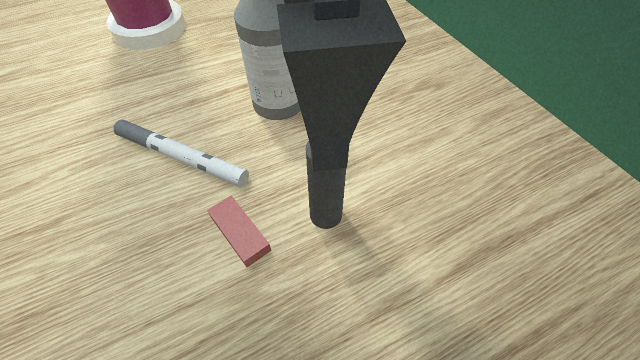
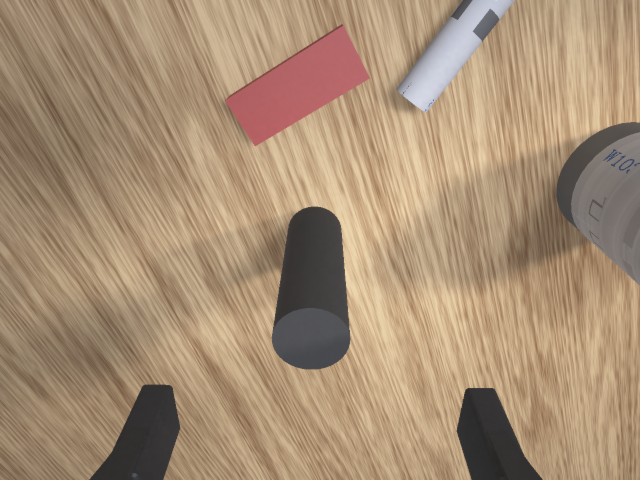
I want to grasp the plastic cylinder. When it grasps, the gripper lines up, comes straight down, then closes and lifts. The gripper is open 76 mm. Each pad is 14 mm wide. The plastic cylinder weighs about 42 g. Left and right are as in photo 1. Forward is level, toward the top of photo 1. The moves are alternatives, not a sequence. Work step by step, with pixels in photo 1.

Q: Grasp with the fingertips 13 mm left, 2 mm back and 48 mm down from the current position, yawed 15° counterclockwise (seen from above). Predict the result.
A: Open fingertips: (279, 125) and (321, 207)
Their height above the table: 69 mm
Way in: clear.
The fingers overlap it by 14 mm from their tips.
They only catch its edge, so the first finger pushes it aside.
Answer: A finger catches its edge, and pushes it aside.

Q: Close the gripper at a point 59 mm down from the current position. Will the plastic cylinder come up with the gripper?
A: Open fingertips: (311, 130) and (326, 217)
Their height above the table: 58 mm
Way in: clear.
The fingers overlap it by 25 mm from their tips.
Width at the pads: 26 mm
Once gripped, the pads press on it head-on.
Weight: about 42 g
Center of mass: (326, 185), 6 mm horizontally from the middle of where it's gripped
The pads can hold that.
Answer: Yes
